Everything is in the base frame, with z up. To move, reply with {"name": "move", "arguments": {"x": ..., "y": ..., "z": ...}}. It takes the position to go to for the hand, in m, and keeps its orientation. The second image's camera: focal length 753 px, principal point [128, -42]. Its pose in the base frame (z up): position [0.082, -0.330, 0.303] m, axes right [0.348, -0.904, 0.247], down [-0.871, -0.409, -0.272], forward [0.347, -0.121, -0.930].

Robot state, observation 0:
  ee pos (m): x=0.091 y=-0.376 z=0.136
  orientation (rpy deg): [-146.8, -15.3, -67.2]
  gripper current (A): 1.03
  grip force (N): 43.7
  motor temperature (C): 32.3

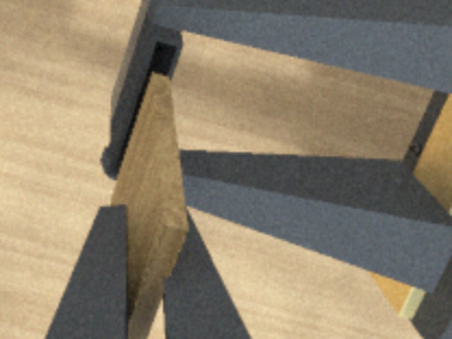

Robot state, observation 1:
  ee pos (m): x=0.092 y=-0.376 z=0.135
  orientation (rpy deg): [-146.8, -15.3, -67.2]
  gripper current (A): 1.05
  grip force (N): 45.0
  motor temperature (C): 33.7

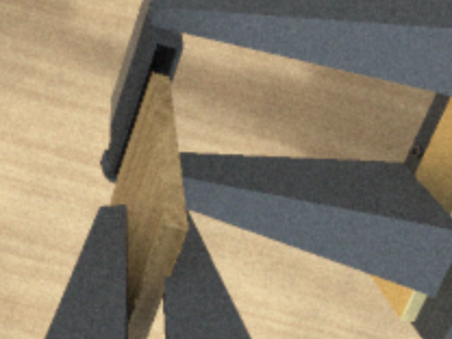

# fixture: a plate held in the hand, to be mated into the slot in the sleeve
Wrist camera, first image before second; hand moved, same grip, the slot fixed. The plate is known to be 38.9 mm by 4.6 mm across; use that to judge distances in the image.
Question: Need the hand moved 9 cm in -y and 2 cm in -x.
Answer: {"name": "move", "arguments": {"x": 0.072, "y": -0.466, "z": 0.135}}
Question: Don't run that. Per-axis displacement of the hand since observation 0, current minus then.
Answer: x=0.001 y=0.000 z=-0.001
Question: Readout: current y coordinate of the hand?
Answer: -0.376 m
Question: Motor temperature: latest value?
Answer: 33.7 C
